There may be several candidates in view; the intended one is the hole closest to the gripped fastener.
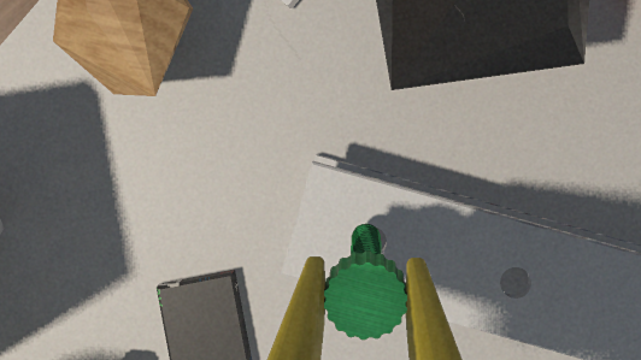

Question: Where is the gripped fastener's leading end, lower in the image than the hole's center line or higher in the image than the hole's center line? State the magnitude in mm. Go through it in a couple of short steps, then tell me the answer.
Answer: Tip at (366, 236), hole at (371, 242)
Gap along the axis ≈ 5.2 mm
Pushed straight in, it lands at (365, 231)
Its miss has a component of 10.3 px up in the image
Scale that way ≈ 4.84 px/mm
Offset = 10.3 / 4.84 = 2.1 mm
Final answer: Higher, 2.1 mm
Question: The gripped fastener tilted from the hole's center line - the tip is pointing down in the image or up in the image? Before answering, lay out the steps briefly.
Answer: Tip at (366, 236)
20 mm back along its center line: (365, 284)
If it were straight, that would be at (367, 258)
The difference has a component of 26.6 px down in the image
At about 5.71 px/mm, that's 26.6 / 5.71 = 4.7 mm
Its rear end leans asin(4.7 / 20) = 14° that way, so its tip points up in the image
Final answer: Up
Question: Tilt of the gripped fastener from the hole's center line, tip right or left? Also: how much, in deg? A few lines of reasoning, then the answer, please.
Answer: Tip at (366, 236)
20 mm back along its center line: (365, 284)
If it were straight, that would be at (367, 258)
The difference has a component of 1.8 px left
At about 5.67 px/mm, that's 1.8 / 5.67 = 0.3 mm
Its rear end leans asin(0.3 / 20) = 1° that way, so its tip points right
Final answer: Right, 1°
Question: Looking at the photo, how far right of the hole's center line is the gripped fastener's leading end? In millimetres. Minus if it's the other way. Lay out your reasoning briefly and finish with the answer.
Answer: Tip at (366, 236), hole at (371, 242)
Gap along the axis ≈ 5.2 mm
Pushed straight in, it lands at (365, 231)
Its miss has a component of 5.3 px left
Scale that way ≈ 4.82 px/mm
Offset = 5.3 / 4.82 = 1.1 mm
Final answer: -1.1
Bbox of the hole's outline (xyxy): [355, 226, 386, 257]
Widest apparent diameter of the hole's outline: 31 px
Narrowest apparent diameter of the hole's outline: 31 px
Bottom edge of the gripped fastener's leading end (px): (366, 250)
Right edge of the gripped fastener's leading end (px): (380, 236)
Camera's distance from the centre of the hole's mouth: 17.0 cm
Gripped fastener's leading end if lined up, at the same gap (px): (371, 247)
